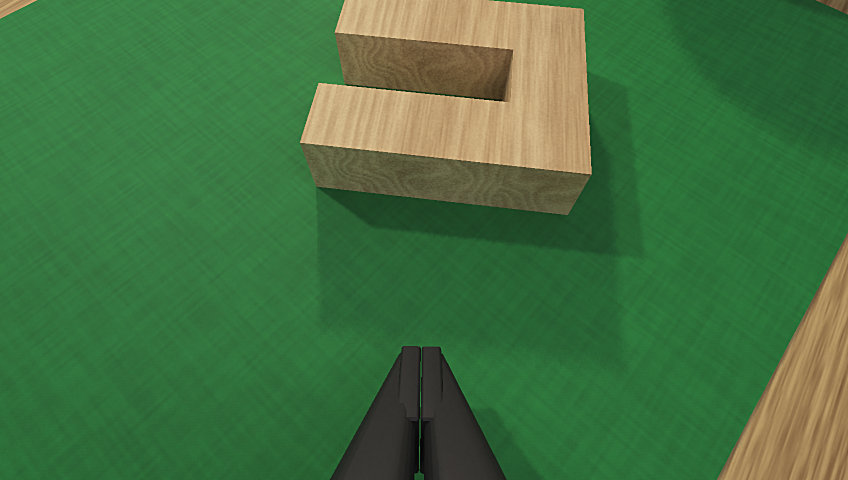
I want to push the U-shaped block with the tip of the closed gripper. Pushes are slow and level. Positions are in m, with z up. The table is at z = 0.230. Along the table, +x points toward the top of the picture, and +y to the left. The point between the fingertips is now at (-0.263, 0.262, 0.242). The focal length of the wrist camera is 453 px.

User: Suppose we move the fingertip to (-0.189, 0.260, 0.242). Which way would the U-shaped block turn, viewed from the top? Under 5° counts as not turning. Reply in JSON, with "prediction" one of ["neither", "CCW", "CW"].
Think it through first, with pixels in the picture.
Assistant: The push goes from (420, 370) to (427, 143).
In the picture, it goes mostly up.
The center of mass is at (463, 96).
The push's line passes left of the center of mass.
Pushing up, left of the center of mass, turns it clockwise.
Answer: {"prediction": "CW"}
